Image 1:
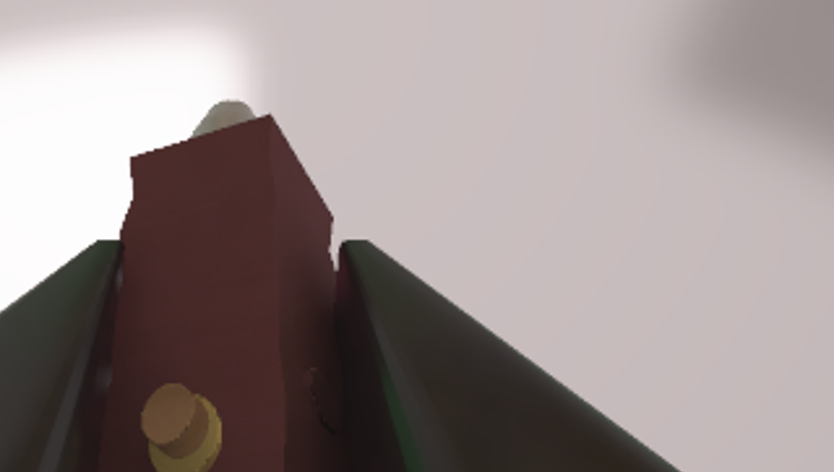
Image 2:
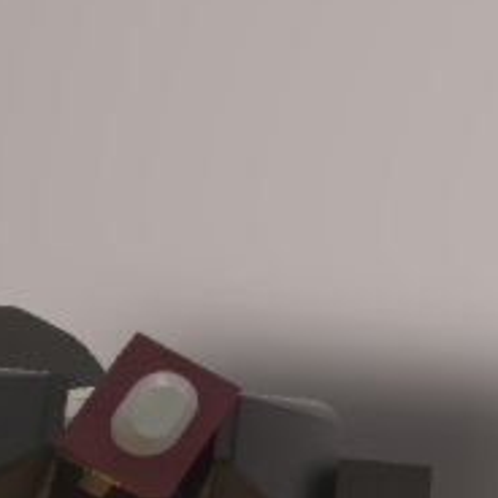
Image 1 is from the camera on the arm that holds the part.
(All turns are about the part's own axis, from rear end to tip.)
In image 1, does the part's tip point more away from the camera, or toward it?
Away

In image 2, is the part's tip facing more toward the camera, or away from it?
Toward

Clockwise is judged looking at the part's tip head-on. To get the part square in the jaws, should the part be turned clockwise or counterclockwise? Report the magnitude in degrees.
Counterclockwise, 24°
